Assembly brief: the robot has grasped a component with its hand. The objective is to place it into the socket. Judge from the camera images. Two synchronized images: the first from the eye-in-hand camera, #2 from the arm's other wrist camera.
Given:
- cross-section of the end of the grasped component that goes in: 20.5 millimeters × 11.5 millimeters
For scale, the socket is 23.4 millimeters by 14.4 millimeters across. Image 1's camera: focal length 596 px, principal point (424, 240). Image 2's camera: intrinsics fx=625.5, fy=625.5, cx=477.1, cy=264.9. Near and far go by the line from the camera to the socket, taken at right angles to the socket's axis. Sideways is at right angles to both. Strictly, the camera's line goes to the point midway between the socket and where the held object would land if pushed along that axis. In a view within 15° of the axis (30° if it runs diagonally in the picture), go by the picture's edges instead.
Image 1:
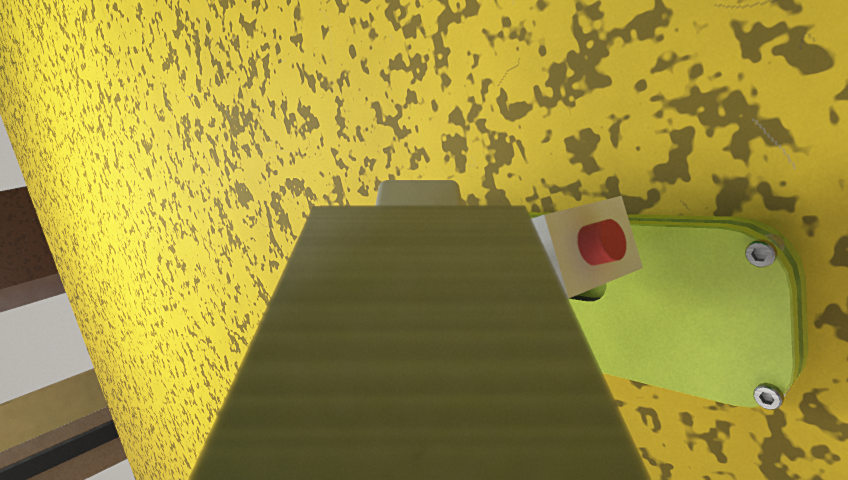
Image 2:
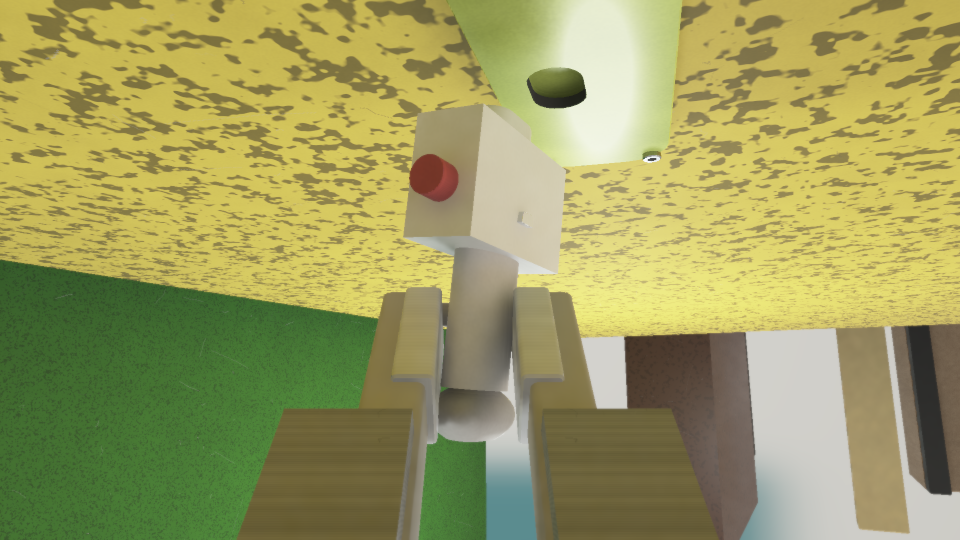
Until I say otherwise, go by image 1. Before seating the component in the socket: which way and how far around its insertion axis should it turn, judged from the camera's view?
clockwise 15°
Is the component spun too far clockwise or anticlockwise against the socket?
anticlockwise
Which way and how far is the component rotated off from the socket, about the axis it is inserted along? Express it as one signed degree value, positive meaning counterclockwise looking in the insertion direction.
+15°
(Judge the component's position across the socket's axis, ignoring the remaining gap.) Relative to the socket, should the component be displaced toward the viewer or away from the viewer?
Away from the viewer
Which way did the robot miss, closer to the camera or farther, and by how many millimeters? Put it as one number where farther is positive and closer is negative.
-14 mm
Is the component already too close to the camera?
Yes
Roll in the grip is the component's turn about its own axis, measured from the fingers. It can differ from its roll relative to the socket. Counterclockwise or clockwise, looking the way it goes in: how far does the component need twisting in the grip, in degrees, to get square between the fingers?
clockwise, 30 degrees
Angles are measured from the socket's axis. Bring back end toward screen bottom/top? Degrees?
Toward screen bottom, 5°
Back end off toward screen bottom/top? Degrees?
Toward screen top, 5°
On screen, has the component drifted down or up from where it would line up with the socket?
Up
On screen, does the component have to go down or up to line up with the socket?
Down
